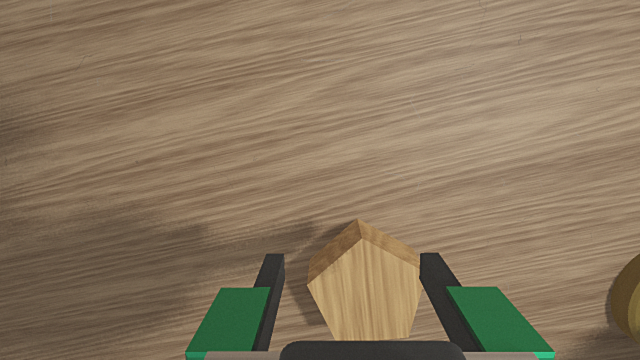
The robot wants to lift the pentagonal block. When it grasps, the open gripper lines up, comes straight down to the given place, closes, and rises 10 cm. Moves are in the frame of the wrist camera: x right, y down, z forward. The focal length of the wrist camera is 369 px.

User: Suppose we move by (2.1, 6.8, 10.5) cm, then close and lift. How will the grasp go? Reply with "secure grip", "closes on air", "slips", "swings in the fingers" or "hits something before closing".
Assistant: secure grip

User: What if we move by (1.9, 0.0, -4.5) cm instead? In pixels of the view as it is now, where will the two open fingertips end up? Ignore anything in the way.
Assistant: (327, 297) and (512, 296)

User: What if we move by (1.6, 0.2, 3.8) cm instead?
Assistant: (319, 253) and (430, 252)

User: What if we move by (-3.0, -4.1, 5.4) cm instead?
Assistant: (243, 178) and (345, 177)

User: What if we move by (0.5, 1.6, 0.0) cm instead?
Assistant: (295, 300) and (430, 300)

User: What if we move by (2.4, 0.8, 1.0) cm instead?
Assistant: (335, 277) and (462, 277)

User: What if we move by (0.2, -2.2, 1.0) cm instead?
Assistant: (290, 216) and (418, 215)

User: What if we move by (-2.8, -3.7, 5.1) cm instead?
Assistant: (245, 185) and (349, 184)

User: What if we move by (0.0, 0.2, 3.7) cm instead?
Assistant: (291, 254) and (401, 254)
